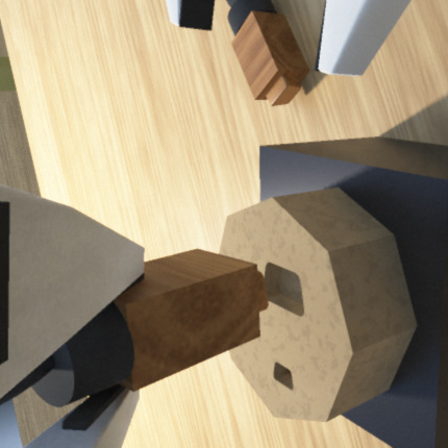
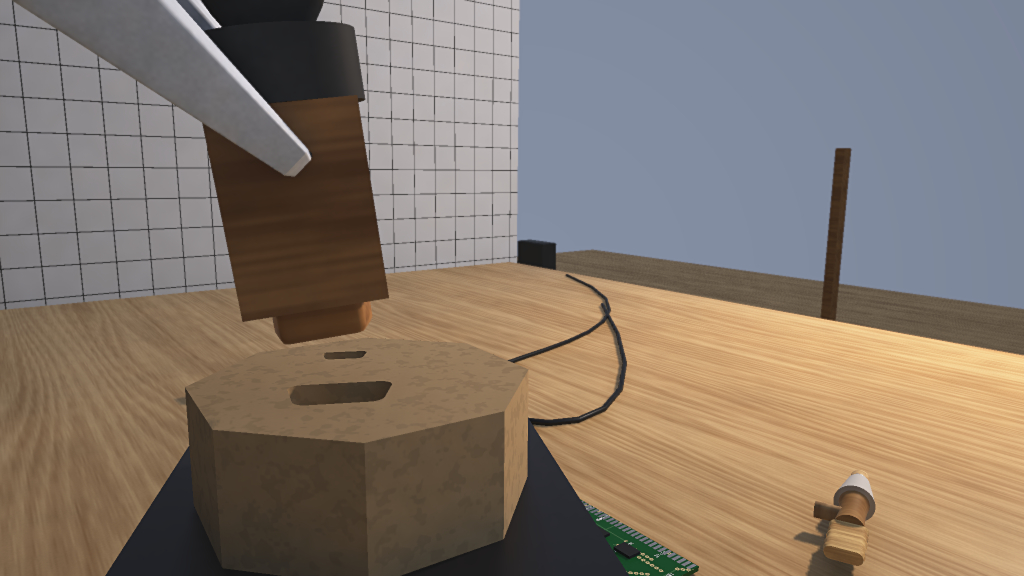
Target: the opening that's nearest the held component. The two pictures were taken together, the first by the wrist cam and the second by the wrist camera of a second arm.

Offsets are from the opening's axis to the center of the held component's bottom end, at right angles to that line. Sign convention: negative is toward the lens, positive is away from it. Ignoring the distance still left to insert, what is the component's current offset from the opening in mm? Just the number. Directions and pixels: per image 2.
-4.6
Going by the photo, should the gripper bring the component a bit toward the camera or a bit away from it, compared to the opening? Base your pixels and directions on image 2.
A bit away from the camera, 4.6 mm.
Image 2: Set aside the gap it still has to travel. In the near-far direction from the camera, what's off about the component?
It's too near the camera.
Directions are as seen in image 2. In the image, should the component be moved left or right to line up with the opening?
Right
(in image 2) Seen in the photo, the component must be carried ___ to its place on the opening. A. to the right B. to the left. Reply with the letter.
A
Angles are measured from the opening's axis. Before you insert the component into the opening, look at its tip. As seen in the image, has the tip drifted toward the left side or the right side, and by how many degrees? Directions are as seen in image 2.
The right side, 7 degrees
